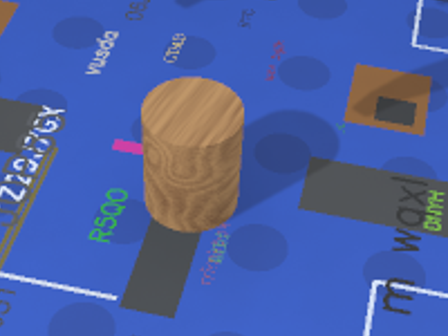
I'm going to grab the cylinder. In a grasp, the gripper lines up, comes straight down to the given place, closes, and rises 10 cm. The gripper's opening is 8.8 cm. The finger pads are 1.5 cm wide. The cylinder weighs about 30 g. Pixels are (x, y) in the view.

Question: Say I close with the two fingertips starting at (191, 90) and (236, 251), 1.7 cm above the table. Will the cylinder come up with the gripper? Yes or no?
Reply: Yes
